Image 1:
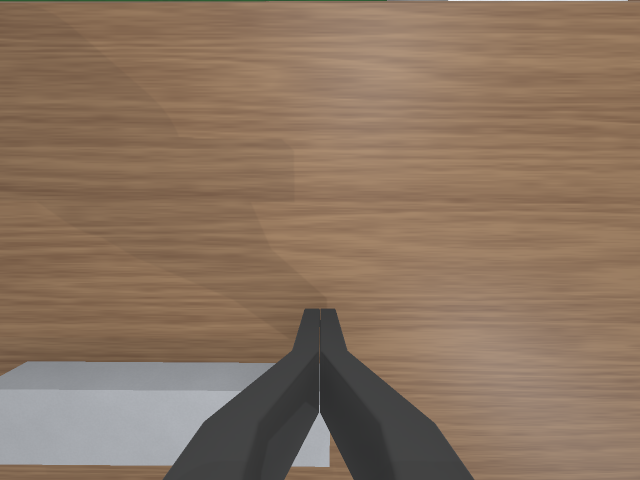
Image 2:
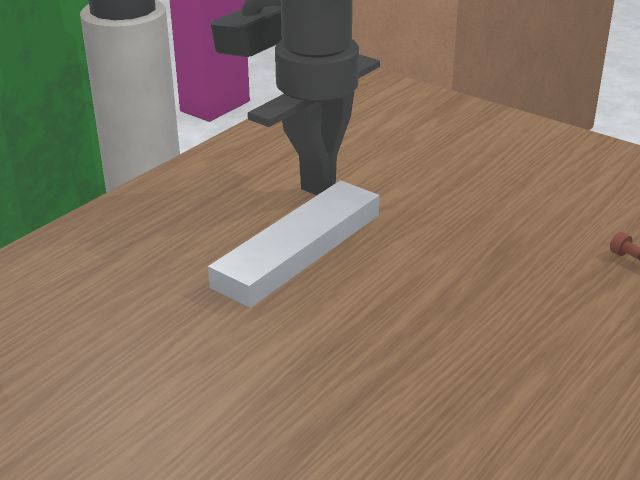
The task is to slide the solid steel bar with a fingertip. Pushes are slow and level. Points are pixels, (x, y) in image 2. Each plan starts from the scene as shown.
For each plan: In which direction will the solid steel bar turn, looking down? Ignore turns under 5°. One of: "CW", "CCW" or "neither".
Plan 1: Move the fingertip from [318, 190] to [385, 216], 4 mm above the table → CW
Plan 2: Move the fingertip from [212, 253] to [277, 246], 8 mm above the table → CCW
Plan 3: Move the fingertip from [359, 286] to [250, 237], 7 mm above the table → CW
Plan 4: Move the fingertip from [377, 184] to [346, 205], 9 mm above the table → neither
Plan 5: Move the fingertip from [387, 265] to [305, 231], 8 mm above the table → CCW
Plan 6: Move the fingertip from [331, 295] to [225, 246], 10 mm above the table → CW
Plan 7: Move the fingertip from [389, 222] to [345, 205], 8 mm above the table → CCW
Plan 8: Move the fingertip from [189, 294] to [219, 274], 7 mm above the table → neither
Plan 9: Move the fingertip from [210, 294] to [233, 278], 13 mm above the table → neither
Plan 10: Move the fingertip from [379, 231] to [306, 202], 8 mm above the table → CCW
